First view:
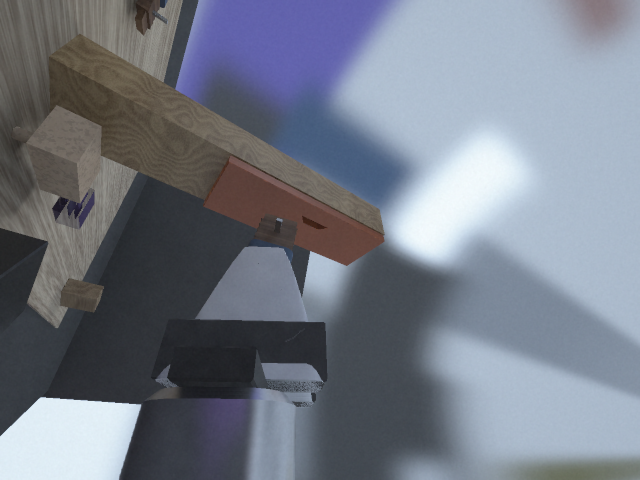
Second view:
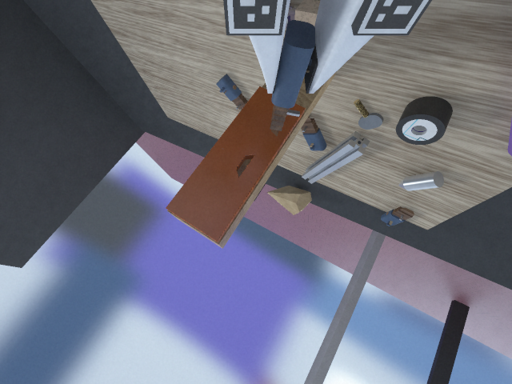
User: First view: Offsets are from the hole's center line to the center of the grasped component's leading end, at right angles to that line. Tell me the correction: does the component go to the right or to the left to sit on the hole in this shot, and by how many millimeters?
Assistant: To the right, 18.5 millimeters
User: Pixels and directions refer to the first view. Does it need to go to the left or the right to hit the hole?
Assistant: right
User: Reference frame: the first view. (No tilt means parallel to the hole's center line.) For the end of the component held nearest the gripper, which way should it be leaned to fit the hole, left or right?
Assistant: right
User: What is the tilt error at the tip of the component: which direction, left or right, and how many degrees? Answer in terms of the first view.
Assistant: Right, 9°
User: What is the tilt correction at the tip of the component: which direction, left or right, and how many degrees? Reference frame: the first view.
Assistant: Left, 9°
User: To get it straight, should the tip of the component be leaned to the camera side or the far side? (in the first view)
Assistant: Lean it 6° to the camera side.
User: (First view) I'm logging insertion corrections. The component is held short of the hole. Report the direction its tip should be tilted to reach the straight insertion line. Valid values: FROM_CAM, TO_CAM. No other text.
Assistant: TO_CAM
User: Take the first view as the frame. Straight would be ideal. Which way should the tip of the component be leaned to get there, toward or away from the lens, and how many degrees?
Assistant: Toward the lens, 6°
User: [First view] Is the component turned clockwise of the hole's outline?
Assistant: No.
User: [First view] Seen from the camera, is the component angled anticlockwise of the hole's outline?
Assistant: Yes
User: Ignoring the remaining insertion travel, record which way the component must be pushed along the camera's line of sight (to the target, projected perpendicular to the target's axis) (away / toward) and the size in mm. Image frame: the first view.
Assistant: Away, 19.9 mm
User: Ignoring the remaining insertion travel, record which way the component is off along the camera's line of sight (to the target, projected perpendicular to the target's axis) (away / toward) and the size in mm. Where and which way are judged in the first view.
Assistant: Toward, 19.9 mm
